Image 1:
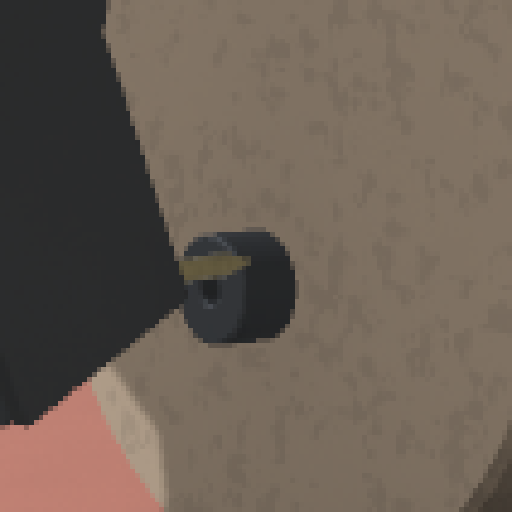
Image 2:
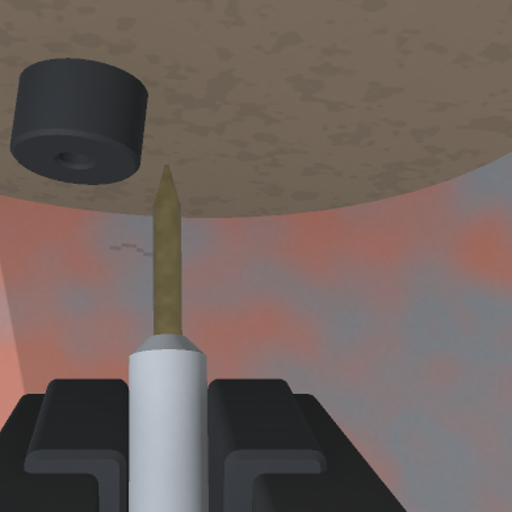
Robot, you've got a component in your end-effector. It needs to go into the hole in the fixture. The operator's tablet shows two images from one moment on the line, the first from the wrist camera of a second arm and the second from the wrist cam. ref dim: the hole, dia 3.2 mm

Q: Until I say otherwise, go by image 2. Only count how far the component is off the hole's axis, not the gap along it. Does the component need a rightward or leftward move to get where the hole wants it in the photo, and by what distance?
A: Leftward, 8.4 mm

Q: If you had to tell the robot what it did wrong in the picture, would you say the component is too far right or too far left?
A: I'd say it's too far right.

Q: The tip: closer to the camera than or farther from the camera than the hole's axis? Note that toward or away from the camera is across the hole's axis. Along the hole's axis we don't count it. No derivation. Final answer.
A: closer

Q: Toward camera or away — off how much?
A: 4.8 mm toward the camera.

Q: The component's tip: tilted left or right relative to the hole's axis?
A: left

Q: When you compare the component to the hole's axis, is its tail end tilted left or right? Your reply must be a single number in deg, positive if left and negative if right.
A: -6
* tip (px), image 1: (250, 260)
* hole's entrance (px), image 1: (208, 290)
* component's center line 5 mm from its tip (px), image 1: (216, 266)
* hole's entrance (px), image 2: (74, 161)
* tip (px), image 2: (166, 165)
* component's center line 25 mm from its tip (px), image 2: (168, 445)
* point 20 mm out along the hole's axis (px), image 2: (47, 369)
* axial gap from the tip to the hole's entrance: 1.3 mm
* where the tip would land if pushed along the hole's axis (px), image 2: (168, 151)
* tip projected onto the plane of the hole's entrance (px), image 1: (259, 260)

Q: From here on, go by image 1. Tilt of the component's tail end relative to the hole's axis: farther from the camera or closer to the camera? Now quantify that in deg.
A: closer, 6 deg

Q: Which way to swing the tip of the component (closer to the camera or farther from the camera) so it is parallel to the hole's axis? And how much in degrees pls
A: closer, 6 deg
